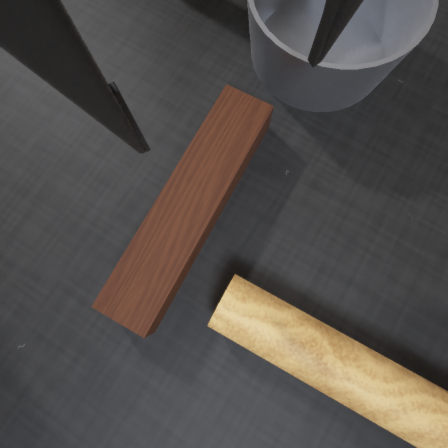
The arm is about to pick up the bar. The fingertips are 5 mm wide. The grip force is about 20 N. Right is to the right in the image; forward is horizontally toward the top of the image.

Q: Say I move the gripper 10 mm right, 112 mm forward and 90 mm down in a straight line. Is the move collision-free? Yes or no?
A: Yes
